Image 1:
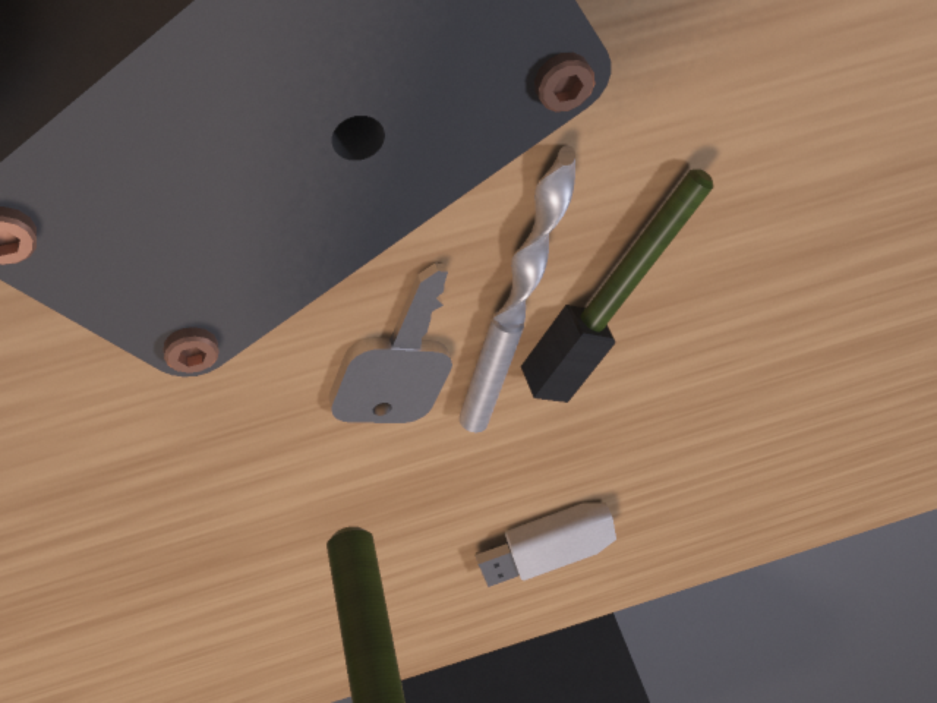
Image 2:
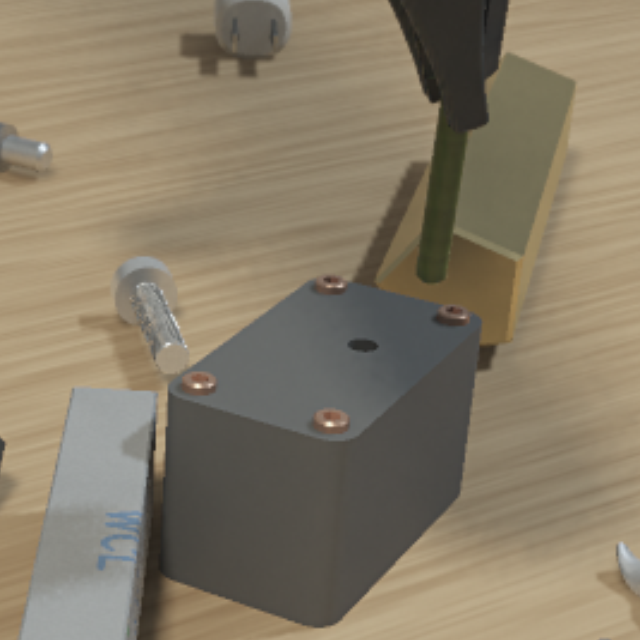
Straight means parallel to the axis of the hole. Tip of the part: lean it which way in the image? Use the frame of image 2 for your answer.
Right

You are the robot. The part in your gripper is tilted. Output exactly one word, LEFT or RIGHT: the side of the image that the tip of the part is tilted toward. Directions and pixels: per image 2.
LEFT

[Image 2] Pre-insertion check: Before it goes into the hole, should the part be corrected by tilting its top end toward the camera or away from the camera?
Its top end should be tilted 6.7° away from the camera.

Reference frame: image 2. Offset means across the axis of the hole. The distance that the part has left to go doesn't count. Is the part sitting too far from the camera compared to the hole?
No

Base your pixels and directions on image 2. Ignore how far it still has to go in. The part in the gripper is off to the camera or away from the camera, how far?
To the camera, 31 mm.

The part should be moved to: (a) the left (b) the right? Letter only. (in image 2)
a

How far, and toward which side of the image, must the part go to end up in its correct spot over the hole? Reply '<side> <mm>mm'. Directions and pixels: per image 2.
left 11mm
